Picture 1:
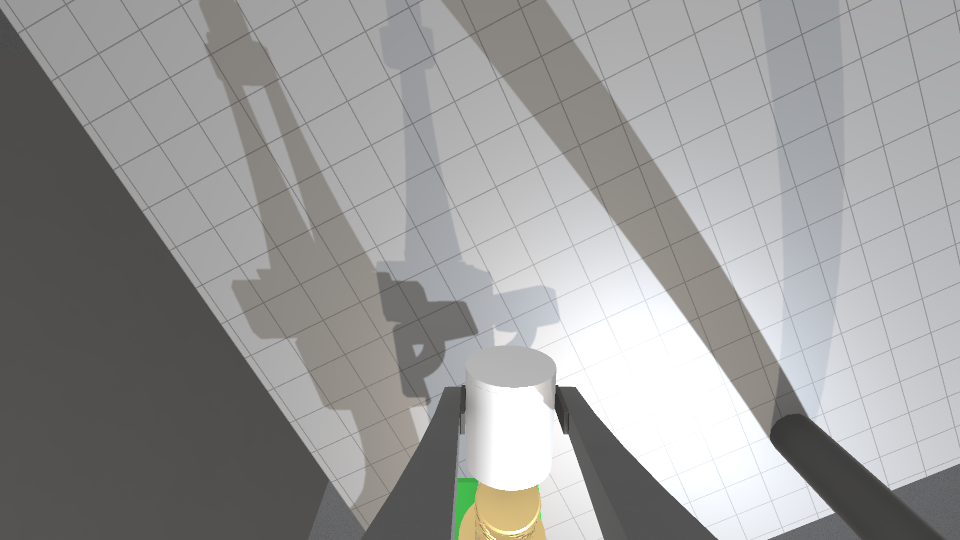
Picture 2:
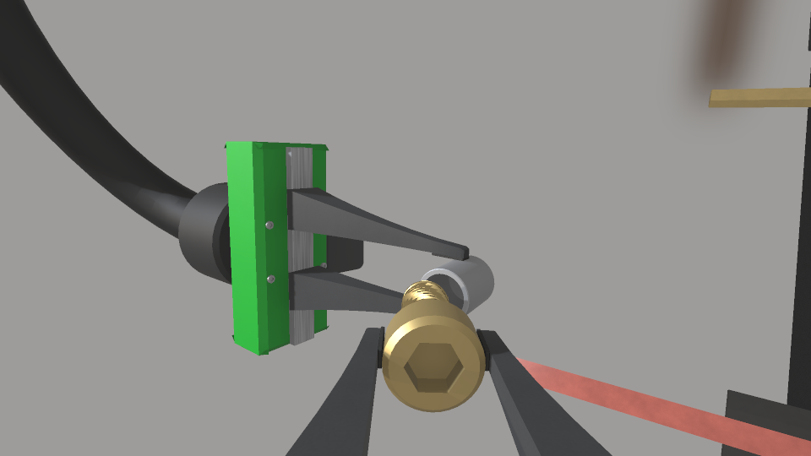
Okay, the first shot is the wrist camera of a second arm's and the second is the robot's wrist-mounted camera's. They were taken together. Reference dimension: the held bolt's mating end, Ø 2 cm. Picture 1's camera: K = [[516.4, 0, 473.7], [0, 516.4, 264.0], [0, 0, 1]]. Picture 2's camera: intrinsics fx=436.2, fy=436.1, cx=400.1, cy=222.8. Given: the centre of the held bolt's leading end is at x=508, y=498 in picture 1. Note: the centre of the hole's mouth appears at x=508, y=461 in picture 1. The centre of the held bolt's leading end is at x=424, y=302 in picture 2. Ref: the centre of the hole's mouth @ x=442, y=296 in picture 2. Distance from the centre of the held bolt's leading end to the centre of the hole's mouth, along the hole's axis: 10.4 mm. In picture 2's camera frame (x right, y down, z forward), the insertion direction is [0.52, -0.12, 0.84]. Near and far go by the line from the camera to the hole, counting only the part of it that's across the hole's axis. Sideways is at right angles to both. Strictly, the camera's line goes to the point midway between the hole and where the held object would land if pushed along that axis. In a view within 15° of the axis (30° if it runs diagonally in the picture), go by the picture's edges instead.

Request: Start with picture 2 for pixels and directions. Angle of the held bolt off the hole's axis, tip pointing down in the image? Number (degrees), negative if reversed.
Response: -18
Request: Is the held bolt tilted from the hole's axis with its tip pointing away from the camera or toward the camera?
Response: Away
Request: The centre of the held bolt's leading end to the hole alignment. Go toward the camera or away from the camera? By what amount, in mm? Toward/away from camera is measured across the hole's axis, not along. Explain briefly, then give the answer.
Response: Picture 2: tip at x=424, y=302, hole at x=442, y=296
Picture 1: tip at x=508, y=498, hole at x=508, y=461
Let g be the gap along the axis, d the offset away from picture 2's camera, and s the offset downward in picture 2
s ≈ -1.7 mm
In picture 2 it looks 7.5 mm out along the axis: 0.52 g + 0.86 d + 0.01 s = 7.5
In picture 1 it looks 10.1 mm out along the axis: 0.8 g + 0.51 d - 0.33 s = 10.1
Solving: g = 10.3 mm, d = 2.5 mm
Final answer: Toward, 2.5 mm
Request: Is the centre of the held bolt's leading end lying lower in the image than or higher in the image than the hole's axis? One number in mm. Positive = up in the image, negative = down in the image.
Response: +1.7
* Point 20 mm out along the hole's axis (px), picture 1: x=507, y=517
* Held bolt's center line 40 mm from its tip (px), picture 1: x=502, y=537
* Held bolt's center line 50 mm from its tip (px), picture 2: x=432, y=356
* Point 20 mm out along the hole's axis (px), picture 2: x=420, y=309
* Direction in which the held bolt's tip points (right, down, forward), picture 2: [0.01, -0.16, 0.99]
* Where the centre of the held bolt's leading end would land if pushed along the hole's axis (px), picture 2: x=436, y=295
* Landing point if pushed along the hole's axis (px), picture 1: x=508, y=468
